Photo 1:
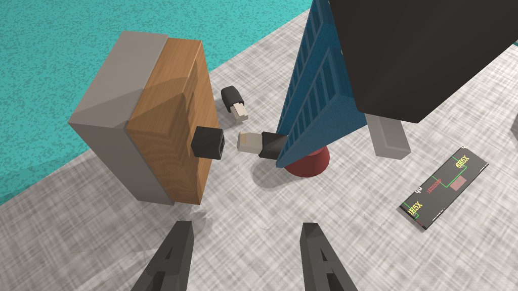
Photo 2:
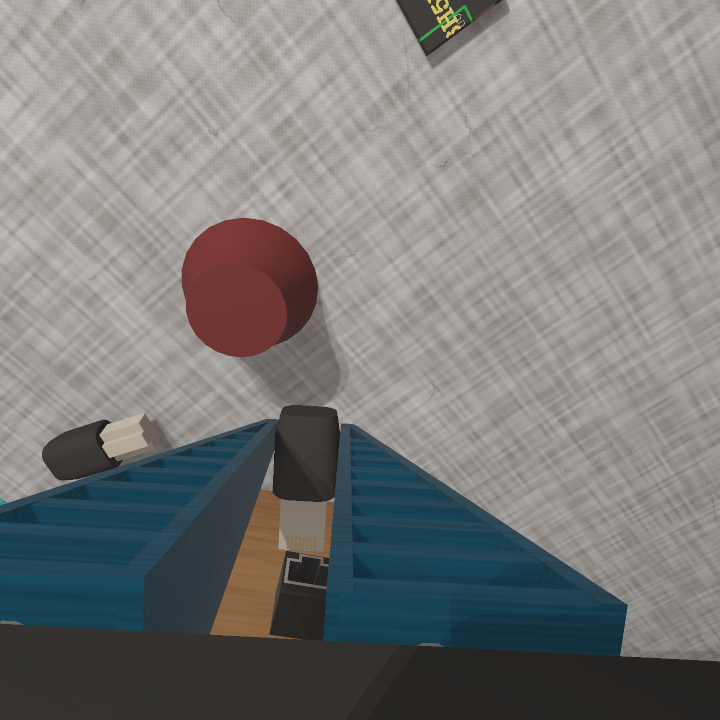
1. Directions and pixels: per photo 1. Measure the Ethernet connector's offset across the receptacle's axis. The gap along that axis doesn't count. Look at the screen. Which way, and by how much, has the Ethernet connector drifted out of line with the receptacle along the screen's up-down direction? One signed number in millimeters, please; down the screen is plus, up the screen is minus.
-3.8 mm
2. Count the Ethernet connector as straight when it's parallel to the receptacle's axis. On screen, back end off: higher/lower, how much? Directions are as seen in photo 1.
Lower, 1.8°
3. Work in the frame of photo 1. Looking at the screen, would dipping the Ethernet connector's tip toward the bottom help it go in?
Yes
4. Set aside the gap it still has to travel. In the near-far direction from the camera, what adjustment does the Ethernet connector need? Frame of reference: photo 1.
Move it nearer the camera.
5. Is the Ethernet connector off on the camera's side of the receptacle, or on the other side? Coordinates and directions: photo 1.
the other side
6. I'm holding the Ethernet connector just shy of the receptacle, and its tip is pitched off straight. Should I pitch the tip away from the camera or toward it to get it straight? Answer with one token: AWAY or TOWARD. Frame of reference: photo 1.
AWAY
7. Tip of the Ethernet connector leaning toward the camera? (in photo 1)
Yes
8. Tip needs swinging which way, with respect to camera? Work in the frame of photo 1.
Away from the camera.
